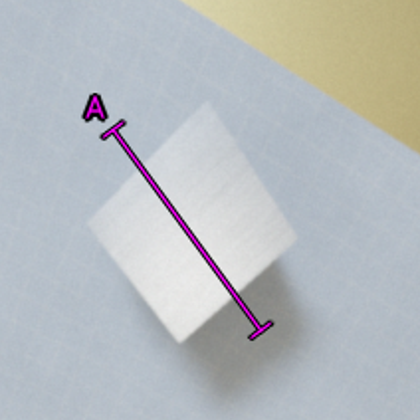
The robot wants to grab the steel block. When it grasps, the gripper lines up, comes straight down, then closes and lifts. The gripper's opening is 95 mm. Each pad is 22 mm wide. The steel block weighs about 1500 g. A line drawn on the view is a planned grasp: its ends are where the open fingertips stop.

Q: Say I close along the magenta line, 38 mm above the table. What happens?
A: It's held firmly, and lifts cleanly.
